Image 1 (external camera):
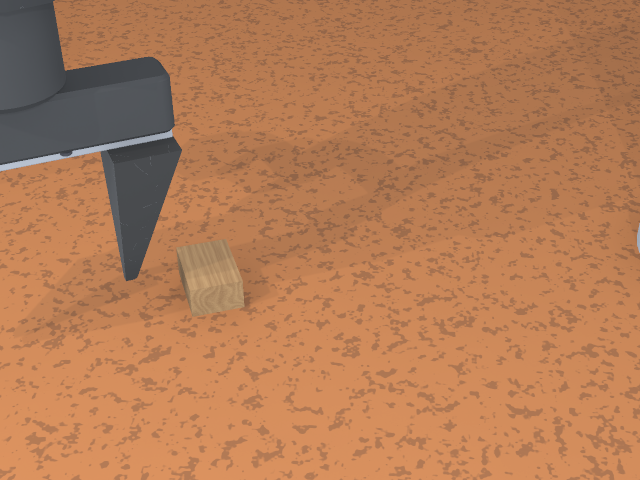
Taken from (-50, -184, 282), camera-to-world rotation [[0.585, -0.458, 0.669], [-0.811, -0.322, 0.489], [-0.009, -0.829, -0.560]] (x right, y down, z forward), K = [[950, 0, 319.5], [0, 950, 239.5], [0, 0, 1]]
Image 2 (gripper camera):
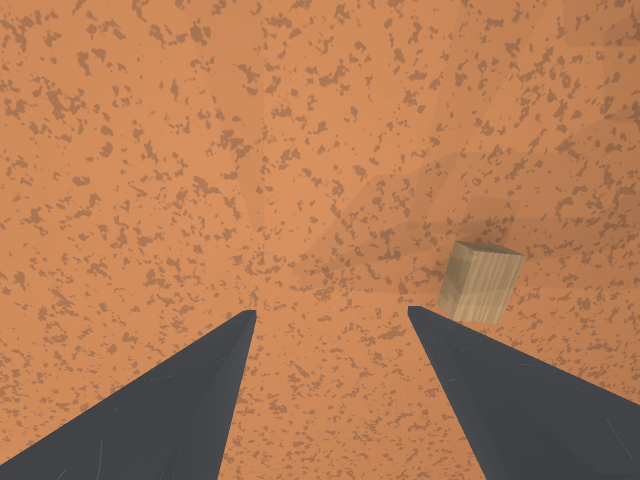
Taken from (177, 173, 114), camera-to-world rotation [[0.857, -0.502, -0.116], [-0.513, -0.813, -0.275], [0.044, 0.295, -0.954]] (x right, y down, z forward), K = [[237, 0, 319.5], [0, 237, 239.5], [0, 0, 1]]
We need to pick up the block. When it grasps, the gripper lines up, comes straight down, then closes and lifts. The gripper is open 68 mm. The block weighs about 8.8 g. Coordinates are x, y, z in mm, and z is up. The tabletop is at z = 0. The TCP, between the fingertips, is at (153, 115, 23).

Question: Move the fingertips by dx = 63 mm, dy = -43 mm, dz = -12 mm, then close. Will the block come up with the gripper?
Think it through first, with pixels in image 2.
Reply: Open fingertips: (413, 304) and (542, 301)
Their height above the table: 11 mm
Way in: clear.
The fingers overlap it by 5 mm from their tips.
Width at the pads: 25 mm
Once gripped, the pads press on it head-on.
Weight: about 8.8 g
Center of mass: (476, 281), 10 mm horizontally from the middle of where it's gripped
The pads can hold that.
Answer: Yes

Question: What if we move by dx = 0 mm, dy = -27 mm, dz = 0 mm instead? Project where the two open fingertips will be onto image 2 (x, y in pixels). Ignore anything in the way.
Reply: (290, 355) and (430, 351)

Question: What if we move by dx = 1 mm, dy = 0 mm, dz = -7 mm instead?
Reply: (260, 304) and (403, 301)
